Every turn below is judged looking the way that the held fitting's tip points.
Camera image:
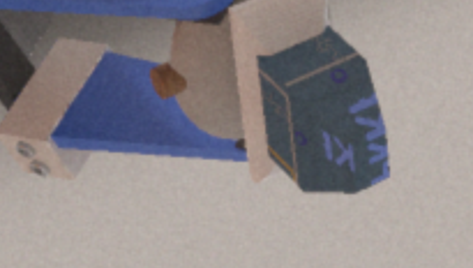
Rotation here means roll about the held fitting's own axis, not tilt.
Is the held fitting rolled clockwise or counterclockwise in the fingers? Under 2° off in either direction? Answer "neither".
Counterclockwise
